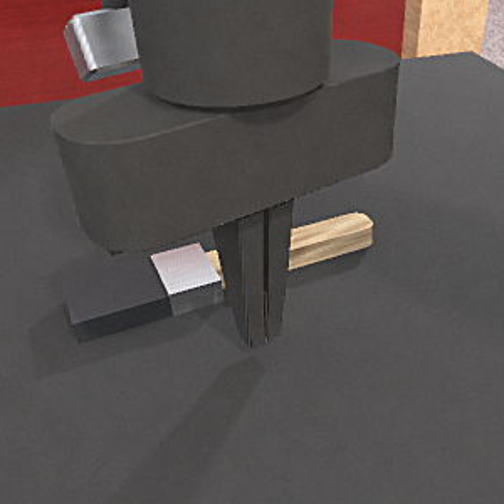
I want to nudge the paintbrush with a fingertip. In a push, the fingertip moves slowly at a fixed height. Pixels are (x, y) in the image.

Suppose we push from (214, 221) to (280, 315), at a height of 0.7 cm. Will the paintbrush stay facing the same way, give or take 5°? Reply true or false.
false
